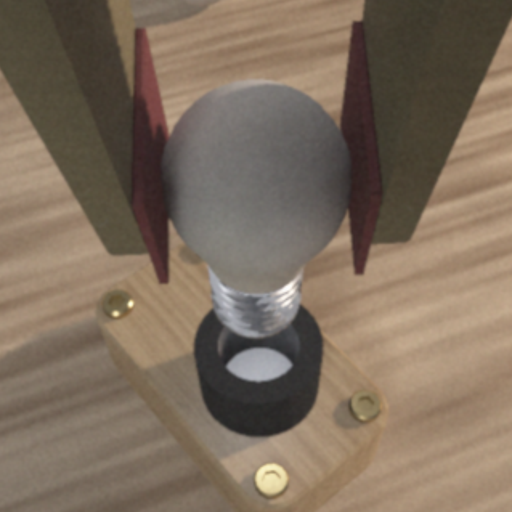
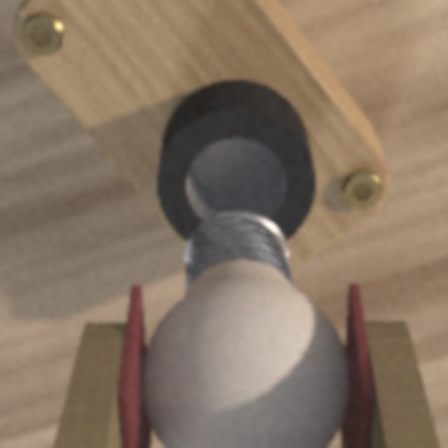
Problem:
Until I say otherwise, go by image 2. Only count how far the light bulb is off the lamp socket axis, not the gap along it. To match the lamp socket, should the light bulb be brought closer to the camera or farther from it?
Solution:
Closer
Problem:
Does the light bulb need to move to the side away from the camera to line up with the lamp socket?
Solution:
No
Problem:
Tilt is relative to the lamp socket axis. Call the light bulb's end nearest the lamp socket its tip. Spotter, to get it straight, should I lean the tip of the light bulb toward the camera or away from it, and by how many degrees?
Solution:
Away from the camera, 4°
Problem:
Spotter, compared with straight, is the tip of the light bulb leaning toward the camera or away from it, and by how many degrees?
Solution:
Toward the camera, 4°
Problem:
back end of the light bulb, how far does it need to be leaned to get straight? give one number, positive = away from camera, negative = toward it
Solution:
-4°
